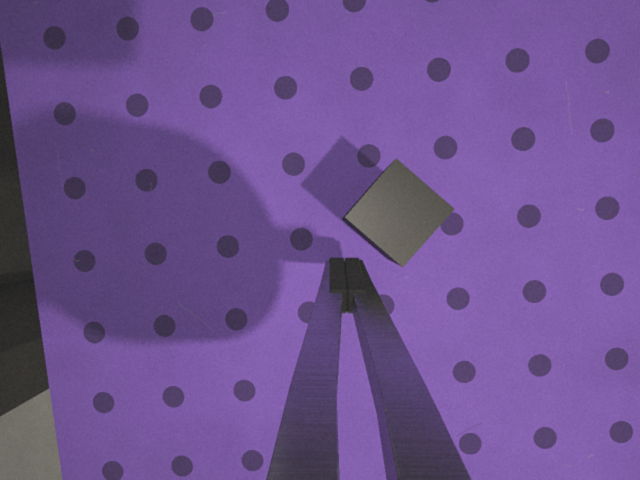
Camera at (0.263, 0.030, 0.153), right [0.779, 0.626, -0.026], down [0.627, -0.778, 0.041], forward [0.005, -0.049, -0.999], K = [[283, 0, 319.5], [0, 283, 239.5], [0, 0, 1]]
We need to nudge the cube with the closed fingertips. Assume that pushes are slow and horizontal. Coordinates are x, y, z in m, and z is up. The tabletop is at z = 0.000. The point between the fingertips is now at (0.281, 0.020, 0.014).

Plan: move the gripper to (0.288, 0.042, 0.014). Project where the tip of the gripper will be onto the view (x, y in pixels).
(383, 240)

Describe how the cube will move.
It slides, and turns counterclockwise by about 25° (seen from above).

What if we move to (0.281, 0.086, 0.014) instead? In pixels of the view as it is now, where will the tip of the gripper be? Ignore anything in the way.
(429, 162)

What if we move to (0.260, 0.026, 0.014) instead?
(316, 231)

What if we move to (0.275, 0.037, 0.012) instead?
(354, 233)

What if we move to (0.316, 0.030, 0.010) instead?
(408, 294)

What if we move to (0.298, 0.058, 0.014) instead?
(420, 228)
